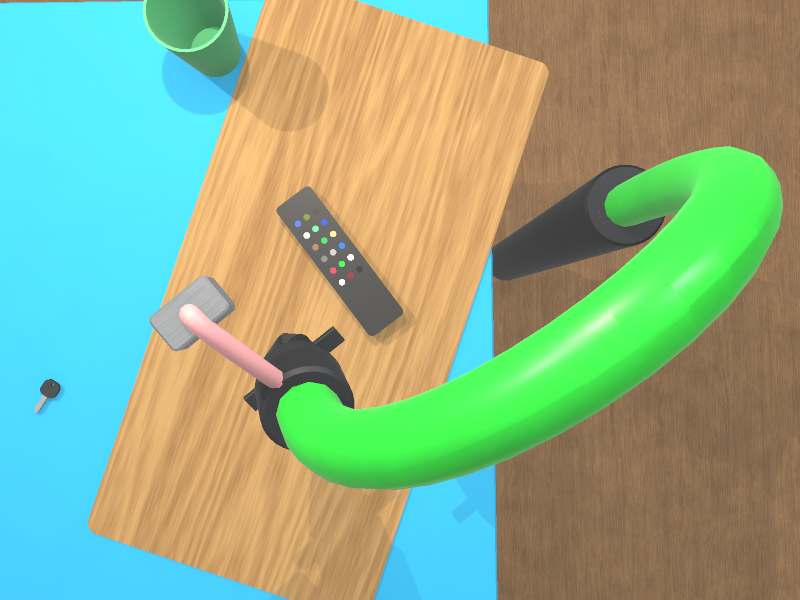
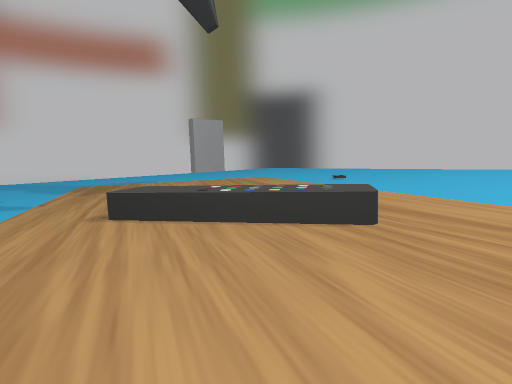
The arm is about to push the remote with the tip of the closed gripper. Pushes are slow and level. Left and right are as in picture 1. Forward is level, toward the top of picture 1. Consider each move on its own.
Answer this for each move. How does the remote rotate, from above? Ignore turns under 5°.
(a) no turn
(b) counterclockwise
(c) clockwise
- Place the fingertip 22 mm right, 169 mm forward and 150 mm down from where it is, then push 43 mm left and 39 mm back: b
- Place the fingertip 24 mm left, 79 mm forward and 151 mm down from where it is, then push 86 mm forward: c
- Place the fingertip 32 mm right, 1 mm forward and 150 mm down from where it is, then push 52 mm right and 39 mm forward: b
